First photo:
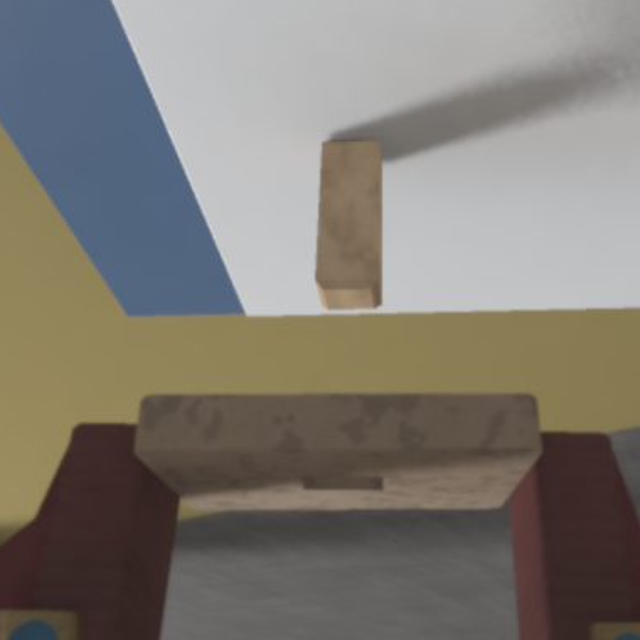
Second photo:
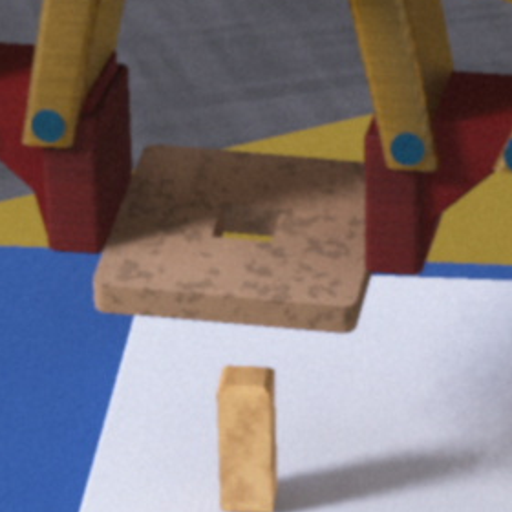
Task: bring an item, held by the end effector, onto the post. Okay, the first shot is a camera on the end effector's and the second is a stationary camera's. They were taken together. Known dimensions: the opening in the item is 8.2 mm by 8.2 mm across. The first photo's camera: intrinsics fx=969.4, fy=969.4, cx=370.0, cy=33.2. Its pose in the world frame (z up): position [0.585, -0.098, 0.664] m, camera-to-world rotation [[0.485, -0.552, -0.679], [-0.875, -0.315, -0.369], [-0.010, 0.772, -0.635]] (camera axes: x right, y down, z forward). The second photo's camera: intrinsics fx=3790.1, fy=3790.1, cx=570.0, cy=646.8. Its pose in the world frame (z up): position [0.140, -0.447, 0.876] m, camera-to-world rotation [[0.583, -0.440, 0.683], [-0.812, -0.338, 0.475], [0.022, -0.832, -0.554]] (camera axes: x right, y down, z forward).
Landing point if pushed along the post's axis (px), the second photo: (250,359)
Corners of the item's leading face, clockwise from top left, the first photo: (137,393), (539,391), (496,465), (197,466)
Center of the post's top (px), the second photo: (245,375)
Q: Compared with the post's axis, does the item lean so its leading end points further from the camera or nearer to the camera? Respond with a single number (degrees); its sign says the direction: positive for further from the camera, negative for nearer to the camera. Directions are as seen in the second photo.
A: 6
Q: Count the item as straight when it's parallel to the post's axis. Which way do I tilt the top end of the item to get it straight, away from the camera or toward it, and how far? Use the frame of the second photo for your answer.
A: Away from the camera, 6 degrees
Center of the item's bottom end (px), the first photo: (343,434)
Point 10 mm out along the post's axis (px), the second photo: (243,312)
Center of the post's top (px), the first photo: (349,299)
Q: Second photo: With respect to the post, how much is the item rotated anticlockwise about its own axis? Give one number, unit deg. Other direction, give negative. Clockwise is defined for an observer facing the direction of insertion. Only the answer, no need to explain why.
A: -4
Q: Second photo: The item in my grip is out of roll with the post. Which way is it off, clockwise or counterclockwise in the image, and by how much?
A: Clockwise, by 4°.
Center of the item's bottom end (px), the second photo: (247,251)
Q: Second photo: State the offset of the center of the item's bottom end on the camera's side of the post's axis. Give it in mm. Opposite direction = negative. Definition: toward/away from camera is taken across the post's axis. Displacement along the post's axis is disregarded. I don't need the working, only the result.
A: -5
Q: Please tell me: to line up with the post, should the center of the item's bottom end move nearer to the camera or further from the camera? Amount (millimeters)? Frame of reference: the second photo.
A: 5 mm nearer
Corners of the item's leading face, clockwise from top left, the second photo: (146,171), (395,192), (354,336), (92,312)
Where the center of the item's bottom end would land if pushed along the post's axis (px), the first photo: (347,282)
